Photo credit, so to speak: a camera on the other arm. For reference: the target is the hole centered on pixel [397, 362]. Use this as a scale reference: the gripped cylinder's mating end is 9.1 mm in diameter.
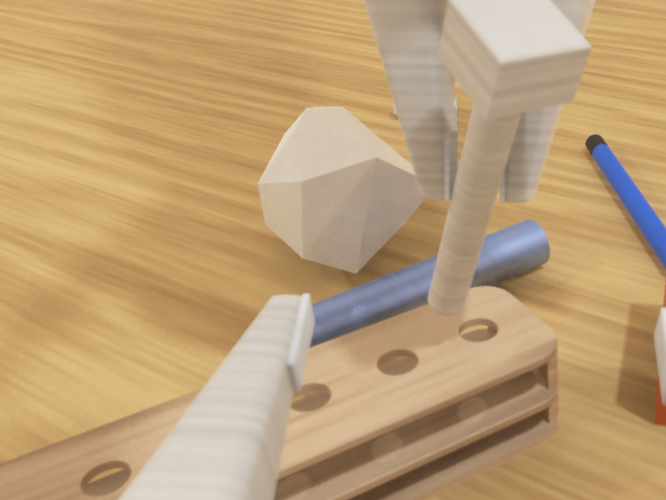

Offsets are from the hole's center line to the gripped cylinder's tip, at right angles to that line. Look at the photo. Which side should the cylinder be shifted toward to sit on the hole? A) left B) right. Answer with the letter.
A
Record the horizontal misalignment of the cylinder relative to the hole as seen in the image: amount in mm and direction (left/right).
13.6 mm right
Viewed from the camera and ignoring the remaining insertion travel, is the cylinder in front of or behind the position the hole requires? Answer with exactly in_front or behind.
behind
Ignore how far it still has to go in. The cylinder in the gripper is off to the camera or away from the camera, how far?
Away from the camera, 4.1 mm.
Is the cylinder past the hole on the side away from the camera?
Yes
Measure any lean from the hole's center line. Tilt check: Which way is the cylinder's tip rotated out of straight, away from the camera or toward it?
The tip is rotated 19° away from the camera.
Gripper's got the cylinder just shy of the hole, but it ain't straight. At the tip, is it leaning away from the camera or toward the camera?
Away
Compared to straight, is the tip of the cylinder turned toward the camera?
No
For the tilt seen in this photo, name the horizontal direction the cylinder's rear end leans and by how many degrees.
Right, 12°
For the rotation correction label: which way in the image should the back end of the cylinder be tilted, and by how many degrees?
Left, 12°
